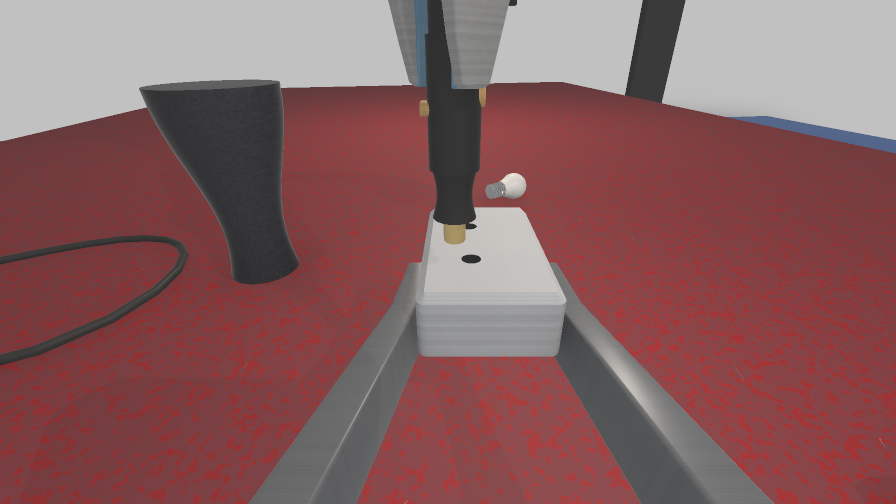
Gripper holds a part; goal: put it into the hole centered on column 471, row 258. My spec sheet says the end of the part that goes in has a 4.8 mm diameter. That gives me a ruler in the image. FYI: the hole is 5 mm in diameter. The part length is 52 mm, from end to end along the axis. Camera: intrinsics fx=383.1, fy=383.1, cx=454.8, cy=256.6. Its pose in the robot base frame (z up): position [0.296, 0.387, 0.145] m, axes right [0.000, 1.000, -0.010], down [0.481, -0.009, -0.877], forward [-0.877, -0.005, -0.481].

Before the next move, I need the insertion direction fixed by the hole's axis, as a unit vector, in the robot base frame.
[0.04, -0.01, -1.00]
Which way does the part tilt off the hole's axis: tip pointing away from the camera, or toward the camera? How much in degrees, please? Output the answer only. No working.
Away, 2 degrees
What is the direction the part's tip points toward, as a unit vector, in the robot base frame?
[0.00, -0.01, -1.00]
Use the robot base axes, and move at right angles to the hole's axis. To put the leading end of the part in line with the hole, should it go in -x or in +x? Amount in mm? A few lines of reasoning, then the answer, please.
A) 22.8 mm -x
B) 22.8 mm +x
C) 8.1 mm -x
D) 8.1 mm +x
Move right ≈ 4.0 mm, along [0.02, 1.00, -0.01]
Move away from the camera ≈ 8.2 mm, along [-1.00, 0.02, -0.04]
x: 4.0 × 0.02 + 8.2 × -1.0 = -8.1 mm
=> C
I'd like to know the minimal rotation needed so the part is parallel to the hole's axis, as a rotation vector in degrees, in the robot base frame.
[0, -2, 0]
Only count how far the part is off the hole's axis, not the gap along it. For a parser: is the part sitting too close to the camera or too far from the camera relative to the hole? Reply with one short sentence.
It is too close to the camera.
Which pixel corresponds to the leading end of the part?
[454, 239]
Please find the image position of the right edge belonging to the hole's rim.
[481, 258]
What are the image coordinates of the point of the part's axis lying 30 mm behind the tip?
[454, 94]
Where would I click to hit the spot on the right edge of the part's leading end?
[465, 239]
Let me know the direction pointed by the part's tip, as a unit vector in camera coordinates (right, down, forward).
[0.00, 0.88, 0.48]
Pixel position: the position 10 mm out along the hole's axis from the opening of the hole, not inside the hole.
[471, 221]
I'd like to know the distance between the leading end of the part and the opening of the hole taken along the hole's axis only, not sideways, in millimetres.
8.9 mm
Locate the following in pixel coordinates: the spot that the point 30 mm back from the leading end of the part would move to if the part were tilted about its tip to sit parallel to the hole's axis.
[454, 94]
